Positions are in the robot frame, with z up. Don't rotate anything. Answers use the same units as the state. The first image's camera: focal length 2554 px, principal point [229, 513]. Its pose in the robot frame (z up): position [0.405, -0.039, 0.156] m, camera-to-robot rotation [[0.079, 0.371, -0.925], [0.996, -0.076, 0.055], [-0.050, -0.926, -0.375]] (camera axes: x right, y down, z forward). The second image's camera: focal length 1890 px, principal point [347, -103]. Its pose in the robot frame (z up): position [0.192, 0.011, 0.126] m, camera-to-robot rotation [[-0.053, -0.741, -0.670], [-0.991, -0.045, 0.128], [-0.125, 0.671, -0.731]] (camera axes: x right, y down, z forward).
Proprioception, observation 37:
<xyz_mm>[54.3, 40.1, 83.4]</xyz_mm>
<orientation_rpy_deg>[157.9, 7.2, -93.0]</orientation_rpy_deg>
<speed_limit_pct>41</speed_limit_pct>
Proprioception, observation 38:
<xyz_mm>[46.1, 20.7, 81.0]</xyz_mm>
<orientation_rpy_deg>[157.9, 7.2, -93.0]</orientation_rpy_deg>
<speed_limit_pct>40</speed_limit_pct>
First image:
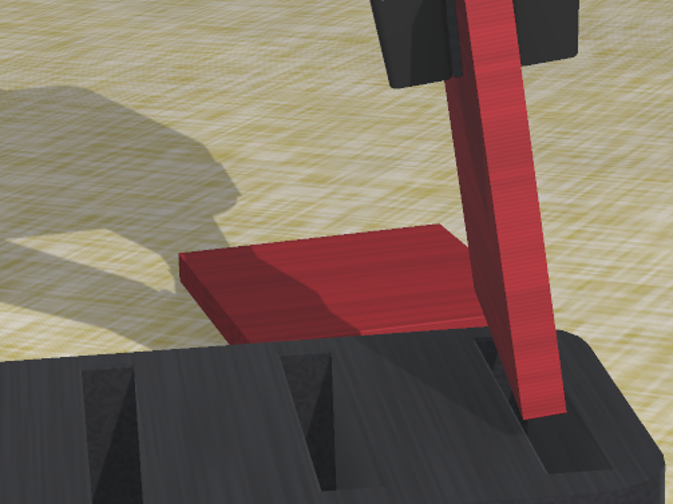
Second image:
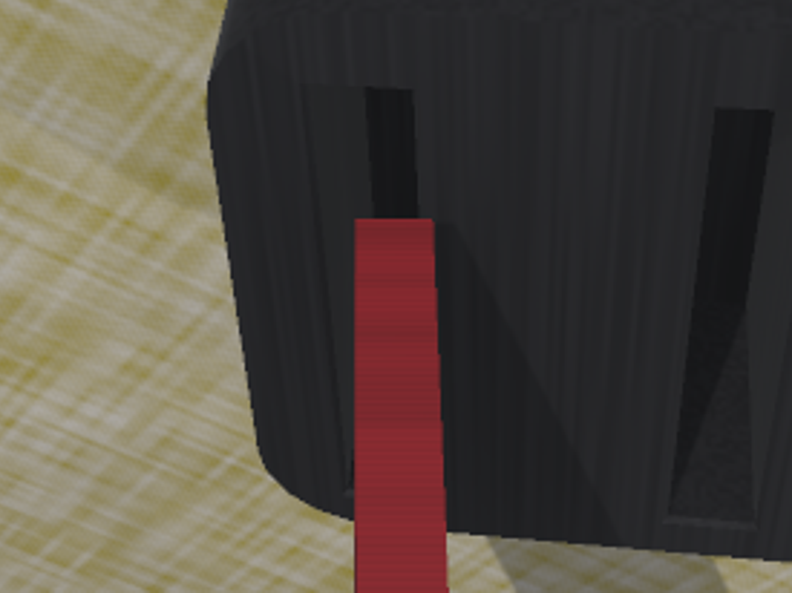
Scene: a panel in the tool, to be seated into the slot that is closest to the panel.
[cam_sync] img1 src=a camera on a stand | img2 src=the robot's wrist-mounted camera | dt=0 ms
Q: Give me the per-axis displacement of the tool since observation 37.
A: [-8.2, -19.4, -2.4]
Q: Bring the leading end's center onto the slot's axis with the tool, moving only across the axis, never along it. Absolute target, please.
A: [54.6, 22.1, 81.0]
